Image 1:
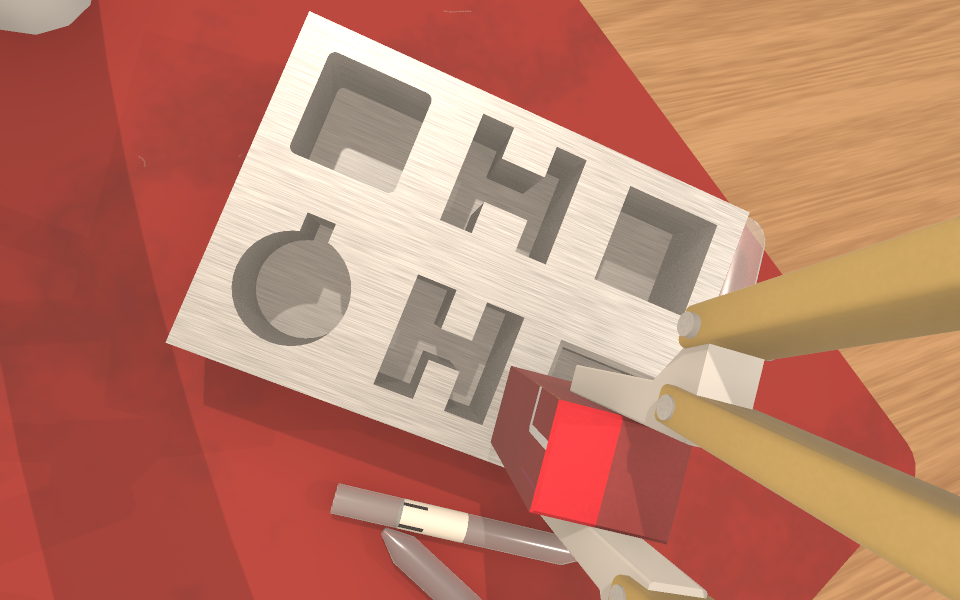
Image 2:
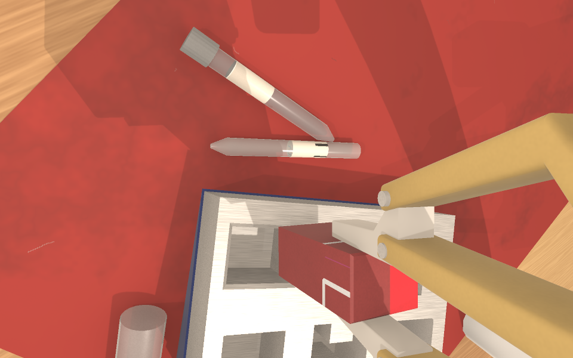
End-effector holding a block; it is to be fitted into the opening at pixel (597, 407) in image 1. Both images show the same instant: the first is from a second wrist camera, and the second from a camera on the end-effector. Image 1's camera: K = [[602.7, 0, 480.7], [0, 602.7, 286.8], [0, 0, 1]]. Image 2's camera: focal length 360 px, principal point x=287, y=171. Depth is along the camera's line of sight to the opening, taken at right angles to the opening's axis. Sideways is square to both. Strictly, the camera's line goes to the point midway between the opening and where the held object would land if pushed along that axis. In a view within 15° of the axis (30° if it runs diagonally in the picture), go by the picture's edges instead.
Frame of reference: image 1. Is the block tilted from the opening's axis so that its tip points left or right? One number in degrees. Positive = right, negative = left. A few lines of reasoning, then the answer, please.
Tip at x=547, y=415
50 mm back along its center line: x=599, y=460
If it were straight, that would be at x=605, y=460
The difference has a component of 6.0 px left
At about 4.34 px/mm, that's 6.0 / 4.34 = 1.4 mm
Its back end leans asin(1.4 / 50) = 2° that way, so its tip points right
Answer: 2

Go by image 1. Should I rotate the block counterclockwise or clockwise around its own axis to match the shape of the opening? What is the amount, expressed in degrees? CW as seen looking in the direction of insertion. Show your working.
Across its tip, its midline runs from x=538, y=450 to x=556, y=380
Matched to the opening, that would run from x=534, y=449 to x=560, y=381
So it's rolled about 7° counterclockwise
Answer: Clockwise, 7°

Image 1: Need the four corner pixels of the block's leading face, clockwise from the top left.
x=512, y=368, x=600, y=391, x=582, y=461, x=493, y=439

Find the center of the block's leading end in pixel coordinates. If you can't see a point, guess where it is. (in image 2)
x=305, y=247

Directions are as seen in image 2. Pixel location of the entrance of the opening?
x=264, y=256

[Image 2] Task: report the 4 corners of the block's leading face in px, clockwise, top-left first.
x=279, y=228, x=329, y=223, x=329, y=265, x=279, y=273

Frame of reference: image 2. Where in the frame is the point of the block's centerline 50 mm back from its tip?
x=369, y=275

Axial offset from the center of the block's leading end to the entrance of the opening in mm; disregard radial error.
9.7 mm

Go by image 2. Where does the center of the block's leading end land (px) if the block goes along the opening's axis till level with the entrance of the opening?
x=297, y=243

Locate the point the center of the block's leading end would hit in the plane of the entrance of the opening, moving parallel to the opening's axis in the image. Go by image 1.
x=539, y=409

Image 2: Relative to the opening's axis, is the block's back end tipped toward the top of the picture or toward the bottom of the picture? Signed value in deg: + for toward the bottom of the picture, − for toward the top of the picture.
-1

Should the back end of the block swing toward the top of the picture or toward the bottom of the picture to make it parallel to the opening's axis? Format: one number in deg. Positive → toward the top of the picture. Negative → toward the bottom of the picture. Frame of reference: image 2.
-1
